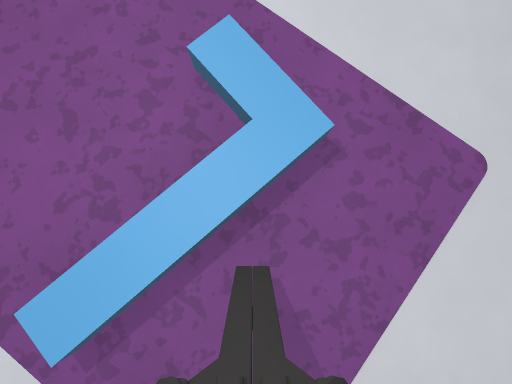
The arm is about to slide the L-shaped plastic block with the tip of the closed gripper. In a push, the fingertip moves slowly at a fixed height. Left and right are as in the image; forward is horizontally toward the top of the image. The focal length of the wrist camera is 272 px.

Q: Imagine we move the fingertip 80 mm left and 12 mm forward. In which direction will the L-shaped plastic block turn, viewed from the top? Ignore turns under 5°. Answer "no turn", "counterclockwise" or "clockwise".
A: clockwise
